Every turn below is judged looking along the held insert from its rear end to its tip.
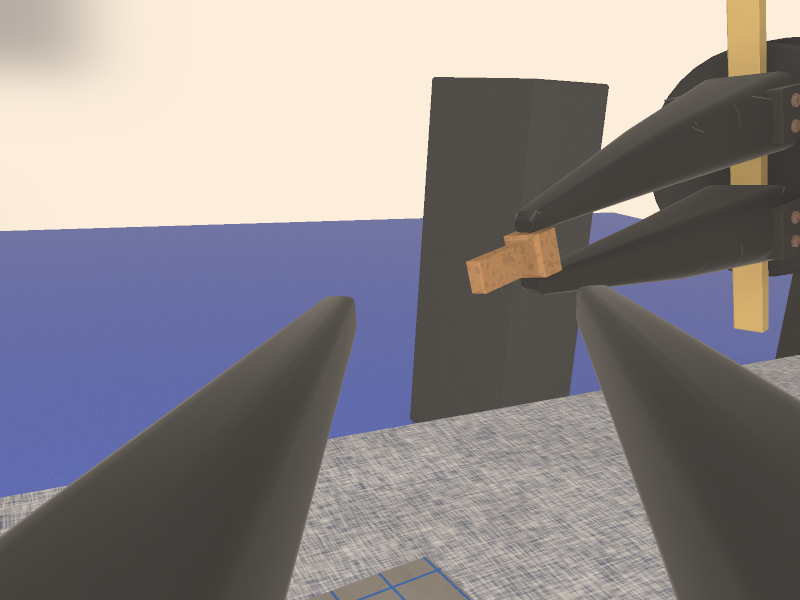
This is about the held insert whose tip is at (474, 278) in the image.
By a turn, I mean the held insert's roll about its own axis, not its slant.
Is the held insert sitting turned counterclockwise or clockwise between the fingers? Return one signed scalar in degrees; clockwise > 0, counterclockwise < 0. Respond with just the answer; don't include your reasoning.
+6

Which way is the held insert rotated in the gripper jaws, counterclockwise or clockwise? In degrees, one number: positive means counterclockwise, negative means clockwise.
-6
